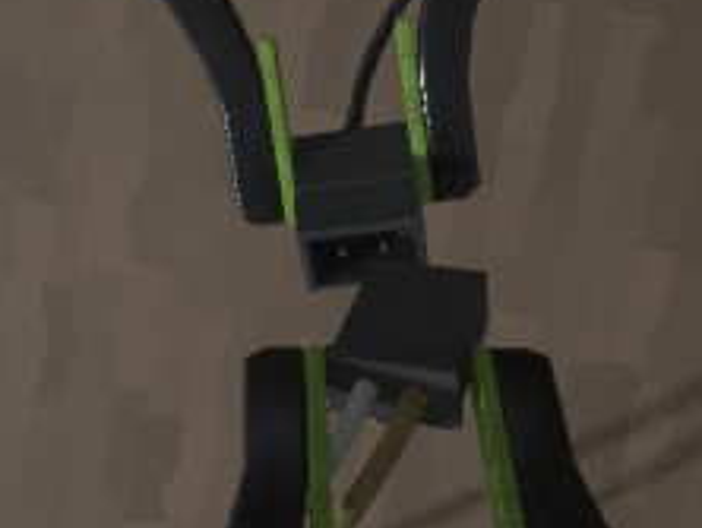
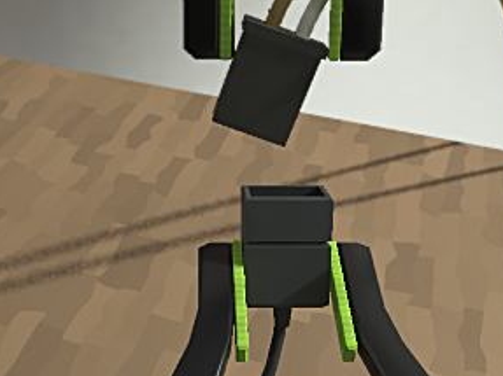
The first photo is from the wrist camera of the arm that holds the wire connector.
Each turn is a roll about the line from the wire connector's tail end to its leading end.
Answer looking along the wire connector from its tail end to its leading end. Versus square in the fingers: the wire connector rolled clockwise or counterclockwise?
Counterclockwise
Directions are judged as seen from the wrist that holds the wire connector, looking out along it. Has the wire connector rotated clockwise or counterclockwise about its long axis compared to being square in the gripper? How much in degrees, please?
Counterclockwise, 8°
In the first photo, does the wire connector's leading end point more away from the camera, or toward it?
Away
